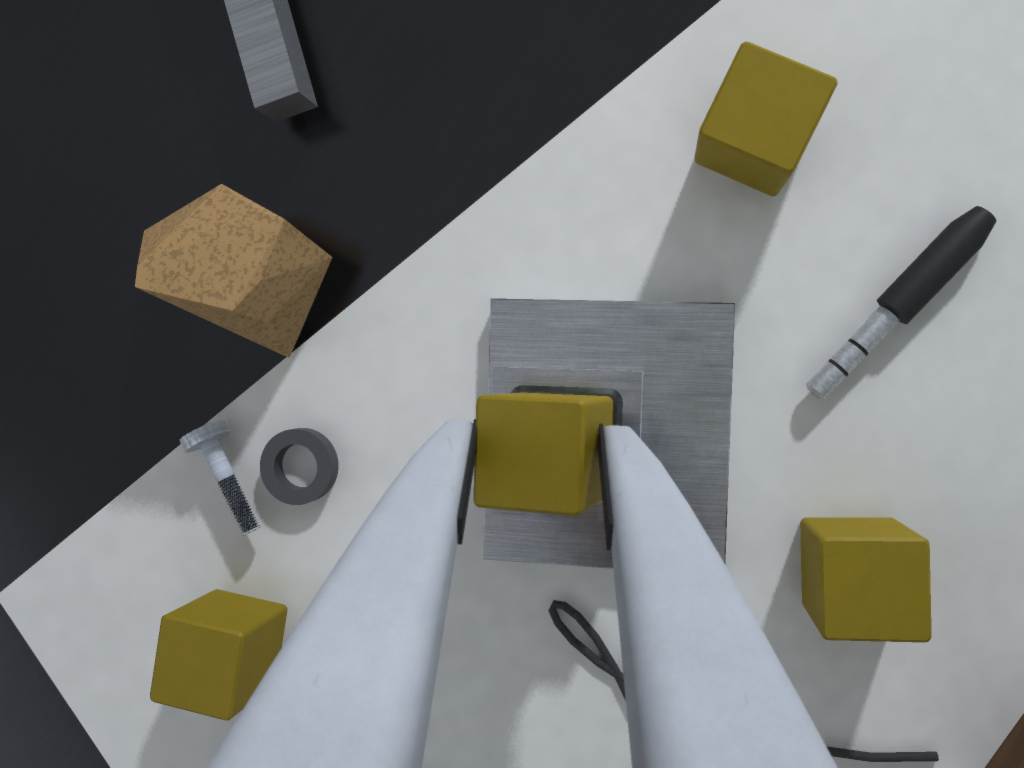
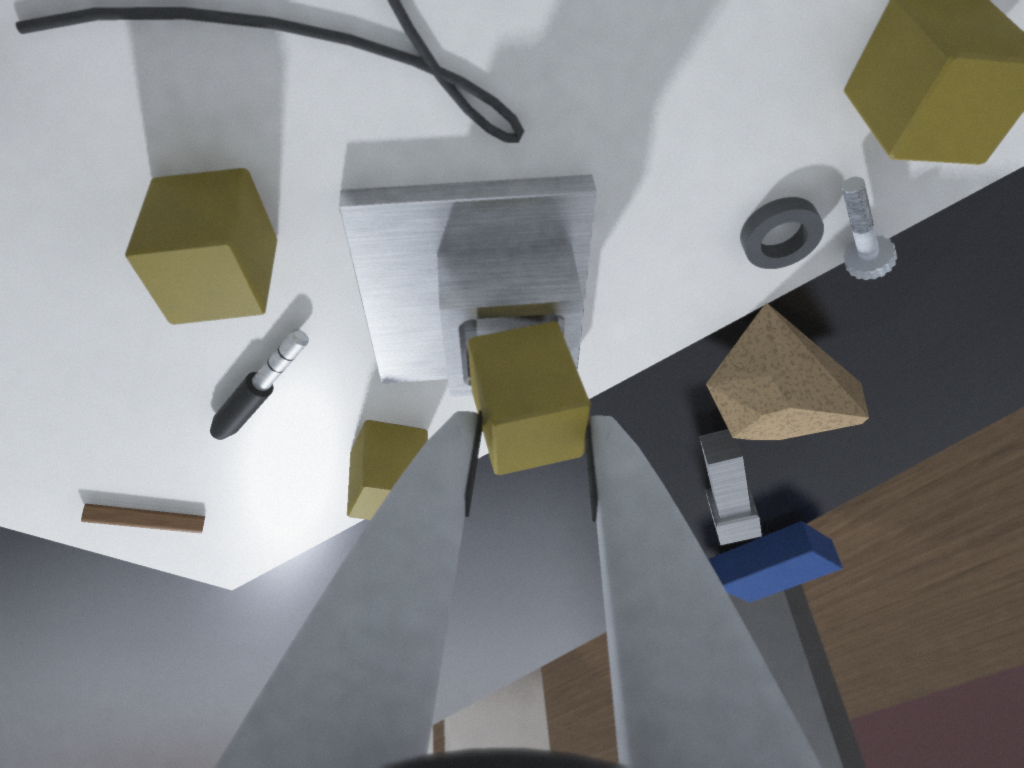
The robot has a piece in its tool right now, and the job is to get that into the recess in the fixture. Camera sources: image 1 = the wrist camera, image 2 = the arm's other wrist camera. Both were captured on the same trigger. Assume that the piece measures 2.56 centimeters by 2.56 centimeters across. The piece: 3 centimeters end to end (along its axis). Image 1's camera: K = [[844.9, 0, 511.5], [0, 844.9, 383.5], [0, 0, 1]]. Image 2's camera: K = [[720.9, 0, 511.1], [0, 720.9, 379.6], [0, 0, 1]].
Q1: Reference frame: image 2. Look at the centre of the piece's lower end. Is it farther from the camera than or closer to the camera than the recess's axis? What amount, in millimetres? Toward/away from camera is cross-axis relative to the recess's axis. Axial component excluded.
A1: 0.0 mm
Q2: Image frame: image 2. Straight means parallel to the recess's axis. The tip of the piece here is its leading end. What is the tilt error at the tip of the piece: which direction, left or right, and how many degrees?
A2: Left, 9°
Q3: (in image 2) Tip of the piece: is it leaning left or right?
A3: Left.
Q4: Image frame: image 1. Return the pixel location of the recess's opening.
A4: (564, 443)
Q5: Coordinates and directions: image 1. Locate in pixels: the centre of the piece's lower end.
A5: (562, 444)
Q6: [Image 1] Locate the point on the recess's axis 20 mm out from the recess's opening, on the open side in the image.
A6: (554, 451)
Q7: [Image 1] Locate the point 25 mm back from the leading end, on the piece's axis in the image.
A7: (533, 453)
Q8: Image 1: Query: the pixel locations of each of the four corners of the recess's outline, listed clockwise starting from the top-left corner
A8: (515, 390), (617, 394), (613, 497), (512, 491)
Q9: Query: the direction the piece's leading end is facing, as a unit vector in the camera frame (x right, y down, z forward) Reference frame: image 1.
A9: [0.32, -0.01, 0.95]
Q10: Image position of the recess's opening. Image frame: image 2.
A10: (512, 351)
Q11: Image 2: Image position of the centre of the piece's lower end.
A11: (513, 357)
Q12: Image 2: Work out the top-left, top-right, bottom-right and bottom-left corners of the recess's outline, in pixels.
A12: (463, 324), (559, 317), (555, 377), (468, 383)
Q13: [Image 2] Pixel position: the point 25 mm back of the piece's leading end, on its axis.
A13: (536, 427)
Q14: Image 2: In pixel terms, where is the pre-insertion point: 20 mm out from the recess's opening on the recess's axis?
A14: (518, 408)
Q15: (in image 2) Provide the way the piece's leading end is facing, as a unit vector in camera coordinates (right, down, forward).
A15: [-0.25, -0.76, 0.60]
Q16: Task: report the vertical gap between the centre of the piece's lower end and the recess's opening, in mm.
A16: 2.1 mm
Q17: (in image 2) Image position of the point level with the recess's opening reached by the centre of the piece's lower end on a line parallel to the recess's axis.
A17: (512, 351)
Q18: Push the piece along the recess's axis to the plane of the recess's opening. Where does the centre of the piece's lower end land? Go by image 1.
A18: (563, 443)
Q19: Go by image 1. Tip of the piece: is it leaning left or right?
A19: Right.
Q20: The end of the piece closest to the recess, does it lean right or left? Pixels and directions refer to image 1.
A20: It leans right.
